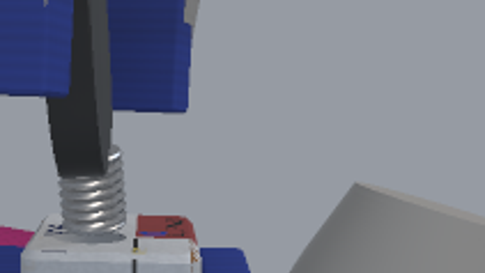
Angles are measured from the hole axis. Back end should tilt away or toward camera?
away
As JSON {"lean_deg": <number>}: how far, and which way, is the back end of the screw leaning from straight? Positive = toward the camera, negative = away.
{"lean_deg": 11}
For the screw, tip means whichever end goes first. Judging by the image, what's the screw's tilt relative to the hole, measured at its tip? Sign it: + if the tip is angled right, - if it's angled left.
5°
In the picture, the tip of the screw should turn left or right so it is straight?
left
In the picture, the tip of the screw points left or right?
right
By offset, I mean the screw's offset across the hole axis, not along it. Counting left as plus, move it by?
0.7 mm
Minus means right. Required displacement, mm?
0.7 mm
